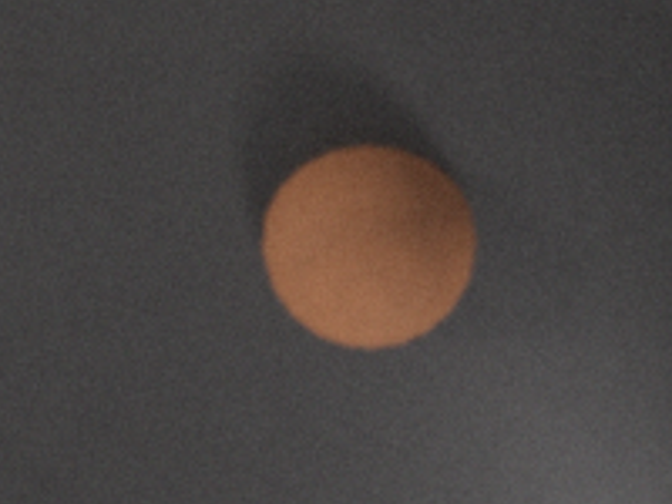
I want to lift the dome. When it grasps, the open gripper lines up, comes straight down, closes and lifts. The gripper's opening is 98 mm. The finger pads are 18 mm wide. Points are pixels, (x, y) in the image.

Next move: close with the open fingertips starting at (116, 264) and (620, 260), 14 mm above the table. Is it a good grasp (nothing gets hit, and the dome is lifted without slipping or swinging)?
No.
